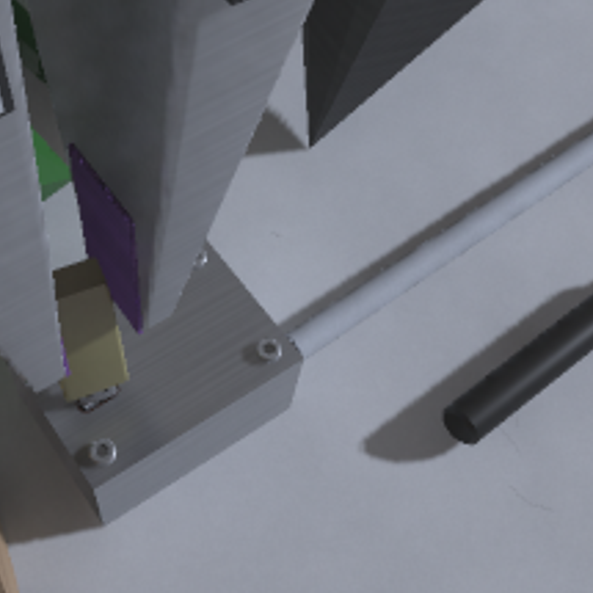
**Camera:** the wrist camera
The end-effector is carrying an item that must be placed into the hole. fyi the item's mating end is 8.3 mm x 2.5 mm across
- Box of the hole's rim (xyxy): [79, 383, 117, 410]
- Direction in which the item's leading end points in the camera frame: [0.04, 0.53, 0.85]
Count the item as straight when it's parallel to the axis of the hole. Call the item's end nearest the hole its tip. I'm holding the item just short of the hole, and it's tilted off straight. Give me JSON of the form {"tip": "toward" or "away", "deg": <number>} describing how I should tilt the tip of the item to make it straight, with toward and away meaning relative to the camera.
{"tip": "away", "deg": 5.8}
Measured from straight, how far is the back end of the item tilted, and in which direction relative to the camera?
5.8°, away from the camera
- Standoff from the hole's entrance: 0.3 mm
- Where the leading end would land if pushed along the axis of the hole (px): [98, 396]
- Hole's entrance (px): [98, 397]
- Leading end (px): [98, 396]
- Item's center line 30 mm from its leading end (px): [75, 314]
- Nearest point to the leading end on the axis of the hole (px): [98, 396]
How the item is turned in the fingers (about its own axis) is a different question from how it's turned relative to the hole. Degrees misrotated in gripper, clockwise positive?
+12.4°
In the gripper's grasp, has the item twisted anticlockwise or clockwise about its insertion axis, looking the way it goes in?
Clockwise
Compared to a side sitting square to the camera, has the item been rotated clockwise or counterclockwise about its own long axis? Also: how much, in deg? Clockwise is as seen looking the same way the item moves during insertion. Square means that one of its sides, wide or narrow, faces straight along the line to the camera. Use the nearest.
Counterclockwise, 5.1 deg
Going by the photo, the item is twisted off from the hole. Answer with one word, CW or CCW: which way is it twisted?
CW
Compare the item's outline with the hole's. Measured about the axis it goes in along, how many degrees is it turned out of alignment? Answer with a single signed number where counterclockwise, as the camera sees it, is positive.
-12.4 degrees
